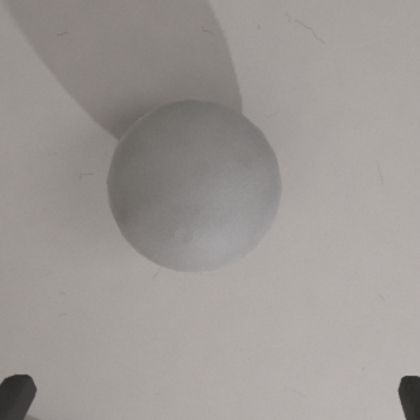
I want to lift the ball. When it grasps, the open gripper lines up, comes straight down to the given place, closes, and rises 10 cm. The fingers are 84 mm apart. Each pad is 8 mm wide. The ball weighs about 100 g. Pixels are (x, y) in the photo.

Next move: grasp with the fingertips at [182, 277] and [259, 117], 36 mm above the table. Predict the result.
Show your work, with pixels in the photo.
Way in: clear.
The fingers overlap it by 32 mm from their tips.
Width at the pads: 66 mm
Once gripped, the pads press on it about 20° from head-on.
Weight: about 100 g
Center of mass: [197, 188], 10 mm horizontally from the middle of where it's gripped
The pads can hold that.
Answer: It's held firmly, and lifts cleanly.
